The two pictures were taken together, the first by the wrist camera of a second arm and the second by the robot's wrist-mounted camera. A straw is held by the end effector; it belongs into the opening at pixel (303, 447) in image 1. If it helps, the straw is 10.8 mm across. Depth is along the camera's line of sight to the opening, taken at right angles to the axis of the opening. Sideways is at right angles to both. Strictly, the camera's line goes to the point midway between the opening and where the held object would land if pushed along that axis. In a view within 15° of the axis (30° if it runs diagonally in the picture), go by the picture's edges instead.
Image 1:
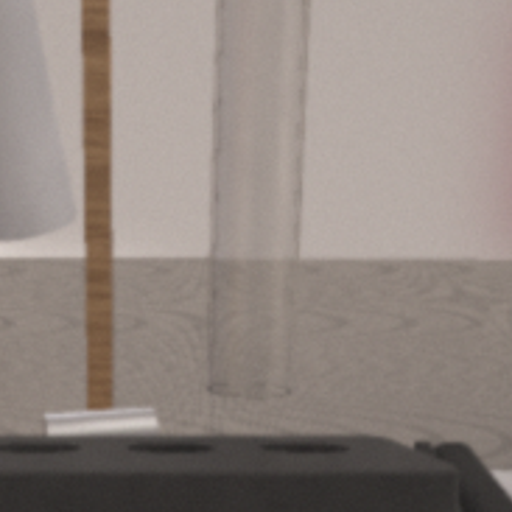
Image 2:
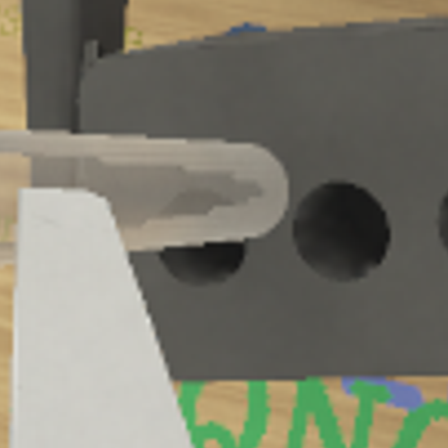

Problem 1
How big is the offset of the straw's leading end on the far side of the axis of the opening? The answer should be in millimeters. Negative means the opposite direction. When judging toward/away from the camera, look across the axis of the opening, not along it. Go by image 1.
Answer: -7.4
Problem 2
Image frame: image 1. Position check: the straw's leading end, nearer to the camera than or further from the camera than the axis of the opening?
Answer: Nearer
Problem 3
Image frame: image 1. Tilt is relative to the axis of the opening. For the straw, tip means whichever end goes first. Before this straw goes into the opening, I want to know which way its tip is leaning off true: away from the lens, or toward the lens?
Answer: Away from the lens
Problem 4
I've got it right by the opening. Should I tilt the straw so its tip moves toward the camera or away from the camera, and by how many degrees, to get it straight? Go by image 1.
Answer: Tip toward the camera, 6°
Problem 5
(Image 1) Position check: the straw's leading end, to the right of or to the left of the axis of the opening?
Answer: Left
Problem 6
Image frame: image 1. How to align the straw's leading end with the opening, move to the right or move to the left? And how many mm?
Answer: 6.9 mm right
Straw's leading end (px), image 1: [249, 390]
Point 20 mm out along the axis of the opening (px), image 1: [305, 292]
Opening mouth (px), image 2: [200, 238]
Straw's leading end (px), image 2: [243, 190]
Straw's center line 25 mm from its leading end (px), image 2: [181, 192]
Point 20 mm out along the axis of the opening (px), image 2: [153, 264]
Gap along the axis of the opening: 7.9 mm
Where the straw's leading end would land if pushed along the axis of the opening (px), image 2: [259, 182]
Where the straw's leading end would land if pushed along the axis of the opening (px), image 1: [248, 453]
